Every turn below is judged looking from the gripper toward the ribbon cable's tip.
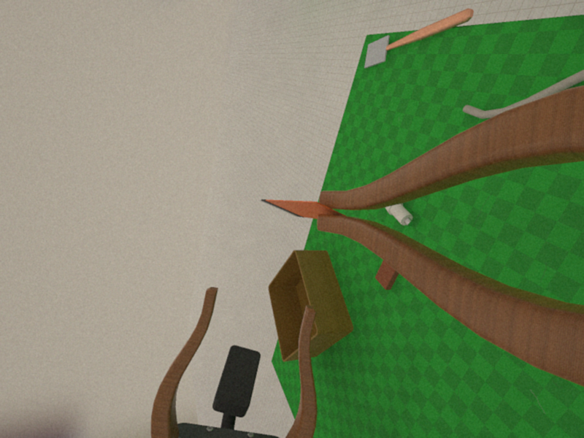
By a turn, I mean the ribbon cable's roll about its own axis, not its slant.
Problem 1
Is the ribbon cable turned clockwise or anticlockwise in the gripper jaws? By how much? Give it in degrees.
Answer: Clockwise, 17 deg
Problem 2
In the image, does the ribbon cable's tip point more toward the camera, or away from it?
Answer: Away
